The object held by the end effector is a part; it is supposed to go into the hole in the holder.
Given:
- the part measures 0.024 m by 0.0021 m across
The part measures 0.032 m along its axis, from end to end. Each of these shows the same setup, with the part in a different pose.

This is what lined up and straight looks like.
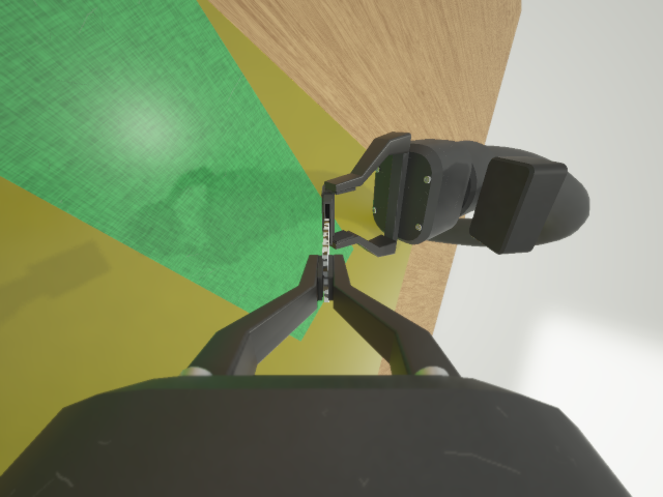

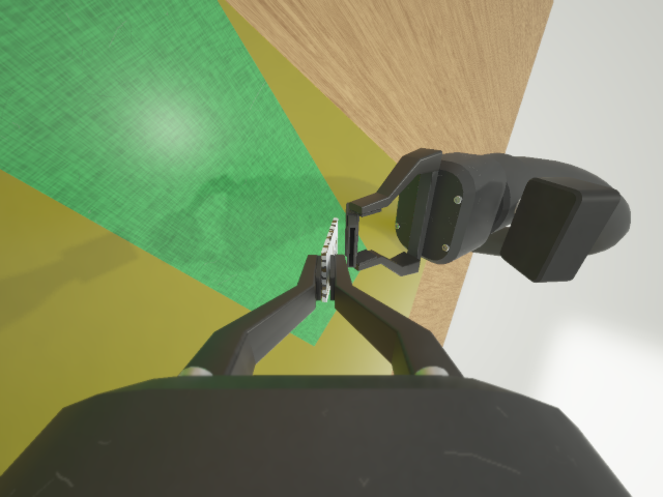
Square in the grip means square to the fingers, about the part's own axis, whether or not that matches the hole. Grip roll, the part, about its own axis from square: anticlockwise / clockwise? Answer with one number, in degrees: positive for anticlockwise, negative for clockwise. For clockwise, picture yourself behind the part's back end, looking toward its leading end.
-1
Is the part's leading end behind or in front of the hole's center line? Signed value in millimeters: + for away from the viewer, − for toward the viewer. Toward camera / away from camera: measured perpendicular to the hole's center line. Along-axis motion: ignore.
-9.6
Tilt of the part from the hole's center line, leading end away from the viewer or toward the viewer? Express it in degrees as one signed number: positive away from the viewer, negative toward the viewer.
-1
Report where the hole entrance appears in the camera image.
(351, 247)
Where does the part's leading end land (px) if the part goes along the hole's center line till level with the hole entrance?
(336, 231)
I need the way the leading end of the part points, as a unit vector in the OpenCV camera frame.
[0.15, -0.50, 0.85]
